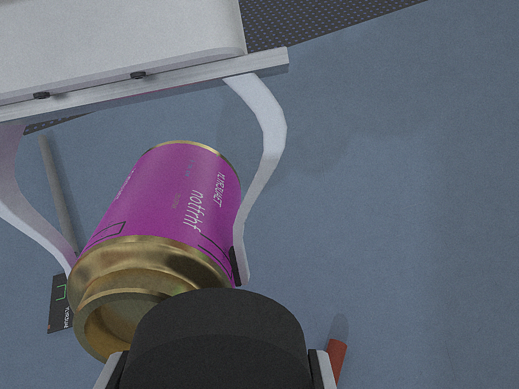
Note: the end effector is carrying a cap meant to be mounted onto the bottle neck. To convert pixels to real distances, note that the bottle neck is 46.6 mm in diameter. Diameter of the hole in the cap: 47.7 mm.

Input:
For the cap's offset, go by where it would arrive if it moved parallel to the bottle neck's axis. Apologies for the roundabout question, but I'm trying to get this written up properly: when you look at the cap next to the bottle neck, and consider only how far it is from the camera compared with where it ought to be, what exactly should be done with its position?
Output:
Move it farther from the camera

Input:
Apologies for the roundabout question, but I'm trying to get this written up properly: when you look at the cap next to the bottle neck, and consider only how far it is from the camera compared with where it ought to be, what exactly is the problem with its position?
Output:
It's too close to the camera

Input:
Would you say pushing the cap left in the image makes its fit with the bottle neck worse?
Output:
No

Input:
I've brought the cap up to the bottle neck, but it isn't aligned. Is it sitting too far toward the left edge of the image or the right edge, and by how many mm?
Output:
The right edge, 26 mm

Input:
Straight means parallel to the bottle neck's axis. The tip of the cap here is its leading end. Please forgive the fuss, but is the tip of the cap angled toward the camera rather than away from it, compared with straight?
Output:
No

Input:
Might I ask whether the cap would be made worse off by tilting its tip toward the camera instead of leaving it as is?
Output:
No

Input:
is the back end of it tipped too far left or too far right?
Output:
right

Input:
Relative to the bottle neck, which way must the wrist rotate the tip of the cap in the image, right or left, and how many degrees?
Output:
Right, 2 degrees

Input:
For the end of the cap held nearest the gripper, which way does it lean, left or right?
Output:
right
